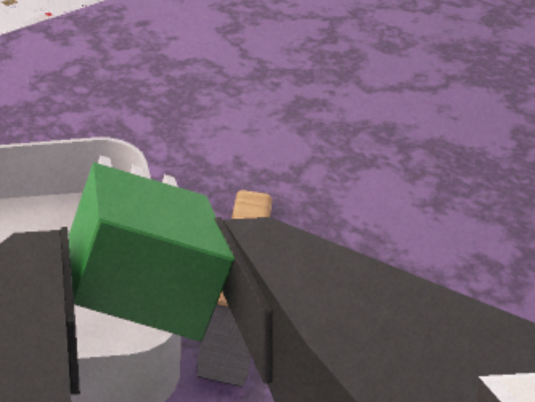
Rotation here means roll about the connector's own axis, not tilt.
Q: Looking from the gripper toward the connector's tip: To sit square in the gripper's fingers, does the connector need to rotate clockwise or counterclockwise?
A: counterclockwise
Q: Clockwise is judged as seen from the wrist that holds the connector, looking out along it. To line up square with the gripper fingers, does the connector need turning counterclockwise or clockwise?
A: counterclockwise
